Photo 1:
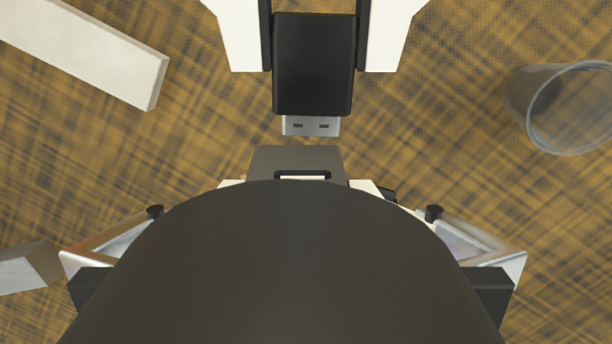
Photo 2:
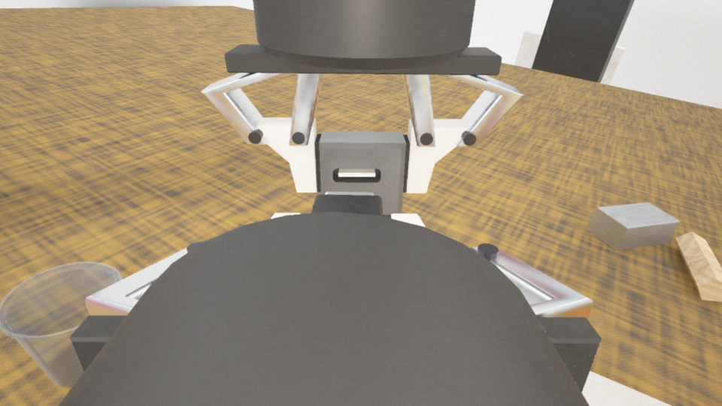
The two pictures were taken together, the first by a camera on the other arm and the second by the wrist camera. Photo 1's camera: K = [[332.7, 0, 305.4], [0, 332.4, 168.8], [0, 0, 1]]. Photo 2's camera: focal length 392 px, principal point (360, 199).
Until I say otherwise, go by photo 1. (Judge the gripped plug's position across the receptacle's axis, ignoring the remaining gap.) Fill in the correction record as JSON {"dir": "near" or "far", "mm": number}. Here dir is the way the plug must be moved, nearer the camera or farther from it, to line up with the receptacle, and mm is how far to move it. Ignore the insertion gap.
{"dir": "near", "mm": 3.1}

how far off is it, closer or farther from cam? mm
farther, 3.1 mm

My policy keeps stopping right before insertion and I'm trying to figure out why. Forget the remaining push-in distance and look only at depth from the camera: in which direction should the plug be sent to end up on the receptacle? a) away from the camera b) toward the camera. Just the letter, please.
b

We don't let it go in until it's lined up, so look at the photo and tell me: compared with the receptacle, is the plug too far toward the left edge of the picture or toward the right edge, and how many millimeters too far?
Toward the right edge, 2.3 mm

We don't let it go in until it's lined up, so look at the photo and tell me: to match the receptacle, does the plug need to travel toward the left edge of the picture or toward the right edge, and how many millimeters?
Toward the left edge, 2.3 mm

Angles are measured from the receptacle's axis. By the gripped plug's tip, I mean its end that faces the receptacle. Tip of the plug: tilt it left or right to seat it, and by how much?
Right by 2°

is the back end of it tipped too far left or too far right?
right

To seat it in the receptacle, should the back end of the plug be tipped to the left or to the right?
left

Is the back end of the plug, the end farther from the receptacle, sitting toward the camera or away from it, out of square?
Away from it

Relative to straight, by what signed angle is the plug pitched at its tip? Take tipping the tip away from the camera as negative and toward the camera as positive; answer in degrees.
+2°

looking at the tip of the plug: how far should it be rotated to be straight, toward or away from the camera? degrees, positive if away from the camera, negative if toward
+2°
